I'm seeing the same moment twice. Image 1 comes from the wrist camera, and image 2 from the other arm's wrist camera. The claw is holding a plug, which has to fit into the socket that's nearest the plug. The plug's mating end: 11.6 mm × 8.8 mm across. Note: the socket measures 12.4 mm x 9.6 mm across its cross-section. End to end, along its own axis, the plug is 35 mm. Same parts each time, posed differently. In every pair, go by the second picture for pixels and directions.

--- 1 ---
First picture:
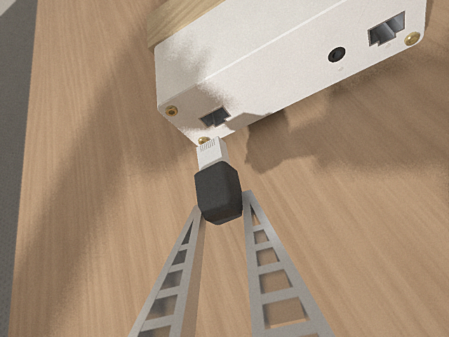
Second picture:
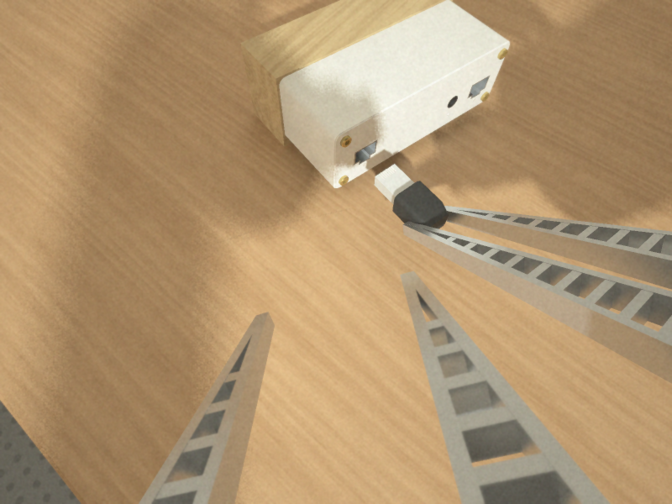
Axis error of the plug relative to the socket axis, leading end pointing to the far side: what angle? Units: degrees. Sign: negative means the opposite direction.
0
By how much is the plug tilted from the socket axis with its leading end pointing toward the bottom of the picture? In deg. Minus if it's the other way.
0
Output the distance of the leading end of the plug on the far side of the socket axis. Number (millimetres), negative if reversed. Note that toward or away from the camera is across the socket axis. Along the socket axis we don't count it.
-4.2
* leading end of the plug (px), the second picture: (384, 174)
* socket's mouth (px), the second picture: (365, 152)
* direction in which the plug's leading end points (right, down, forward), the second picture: [-0.60, -0.71, 0.37]

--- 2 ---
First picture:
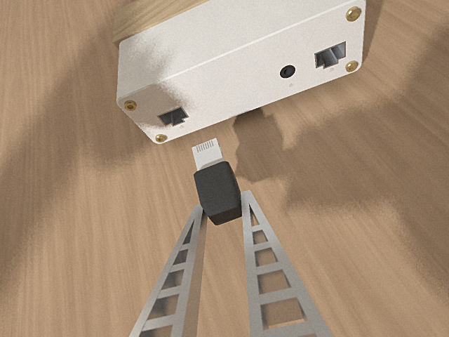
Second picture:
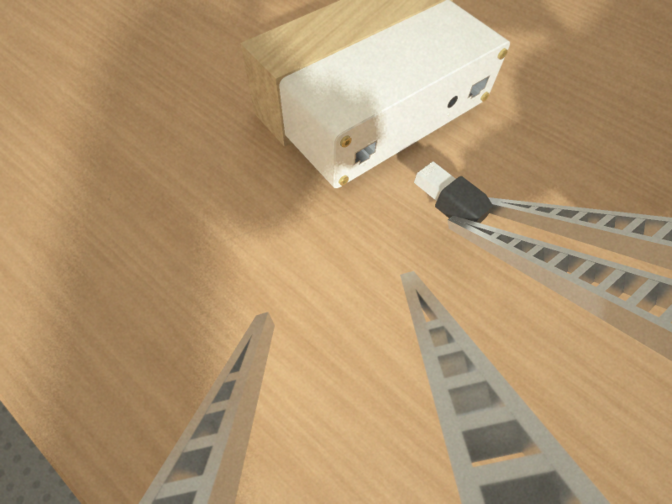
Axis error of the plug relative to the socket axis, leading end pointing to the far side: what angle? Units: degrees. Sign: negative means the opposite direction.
-3
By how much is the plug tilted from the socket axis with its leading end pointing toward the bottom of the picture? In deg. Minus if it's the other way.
5
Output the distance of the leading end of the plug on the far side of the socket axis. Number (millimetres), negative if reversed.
8.1
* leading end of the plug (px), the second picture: (423, 171)
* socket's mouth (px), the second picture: (365, 152)
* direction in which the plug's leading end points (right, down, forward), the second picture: [-0.68, -0.65, 0.34]

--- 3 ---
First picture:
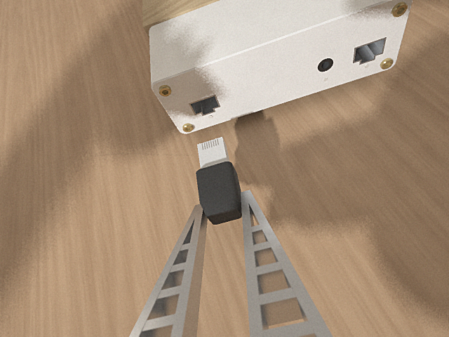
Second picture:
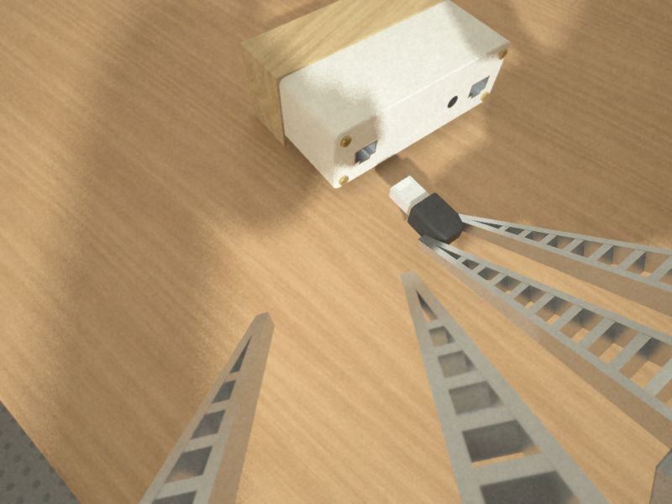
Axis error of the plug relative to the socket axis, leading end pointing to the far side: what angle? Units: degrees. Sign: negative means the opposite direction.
0
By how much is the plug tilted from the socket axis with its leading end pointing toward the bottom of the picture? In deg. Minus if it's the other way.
0
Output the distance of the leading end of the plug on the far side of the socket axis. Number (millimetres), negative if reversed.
0.0
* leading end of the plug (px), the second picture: (399, 185)
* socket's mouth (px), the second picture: (365, 152)
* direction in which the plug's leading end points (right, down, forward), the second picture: [-0.60, -0.71, 0.37]

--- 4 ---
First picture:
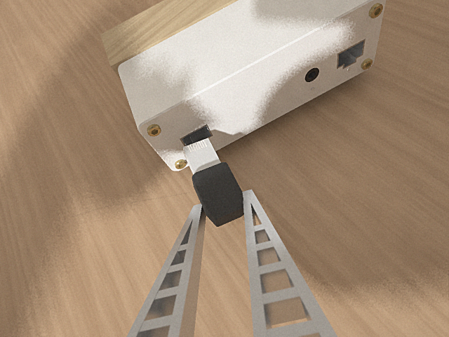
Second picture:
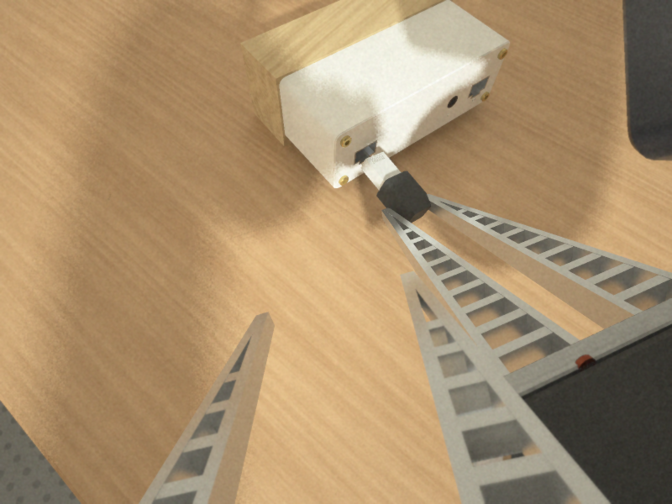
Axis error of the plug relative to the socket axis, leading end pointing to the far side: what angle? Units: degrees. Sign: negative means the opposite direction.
-7
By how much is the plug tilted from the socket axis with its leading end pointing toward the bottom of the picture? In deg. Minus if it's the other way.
-5
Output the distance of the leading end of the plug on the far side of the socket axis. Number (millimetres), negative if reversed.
-3.2
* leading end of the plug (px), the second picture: (371, 159)
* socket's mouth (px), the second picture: (365, 152)
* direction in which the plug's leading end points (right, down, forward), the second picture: [-0.58, -0.77, 0.24]

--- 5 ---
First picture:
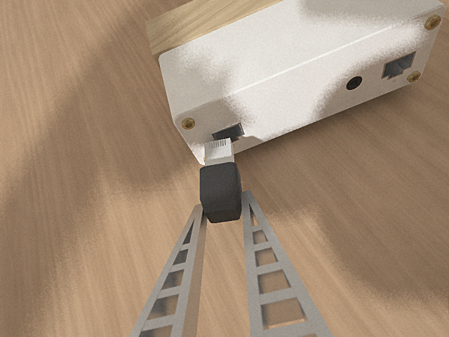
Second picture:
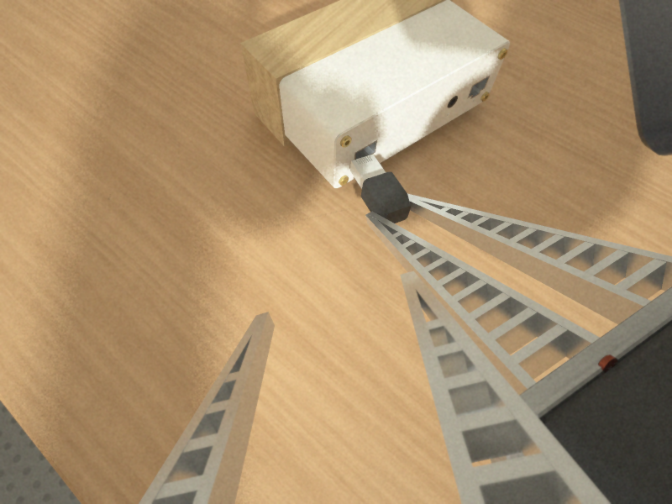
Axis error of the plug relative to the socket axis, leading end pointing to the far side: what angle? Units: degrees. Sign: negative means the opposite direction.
9
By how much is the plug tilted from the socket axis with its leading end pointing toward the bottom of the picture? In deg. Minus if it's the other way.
-9
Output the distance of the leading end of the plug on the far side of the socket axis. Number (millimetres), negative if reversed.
-3.2
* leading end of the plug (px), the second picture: (361, 162)
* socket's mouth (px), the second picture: (365, 152)
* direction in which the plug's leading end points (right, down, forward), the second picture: [-0.43, -0.78, 0.47]

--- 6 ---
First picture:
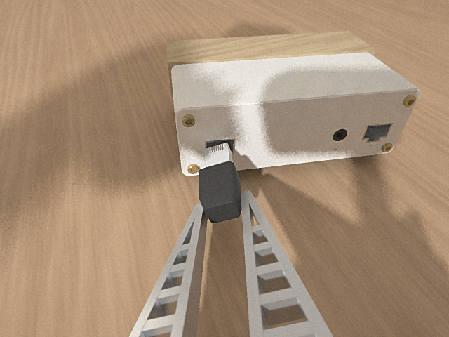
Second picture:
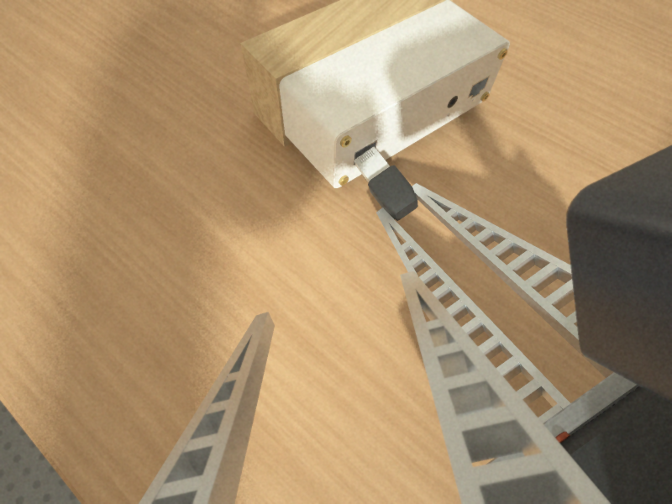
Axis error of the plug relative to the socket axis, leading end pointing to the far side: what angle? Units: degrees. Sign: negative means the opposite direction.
0
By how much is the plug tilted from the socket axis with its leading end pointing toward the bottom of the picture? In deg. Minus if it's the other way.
-6
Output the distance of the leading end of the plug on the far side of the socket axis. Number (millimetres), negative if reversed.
-0.4
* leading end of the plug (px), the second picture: (364, 156)
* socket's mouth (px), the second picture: (365, 152)
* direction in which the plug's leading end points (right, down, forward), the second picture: [-0.52, -0.78, 0.35]
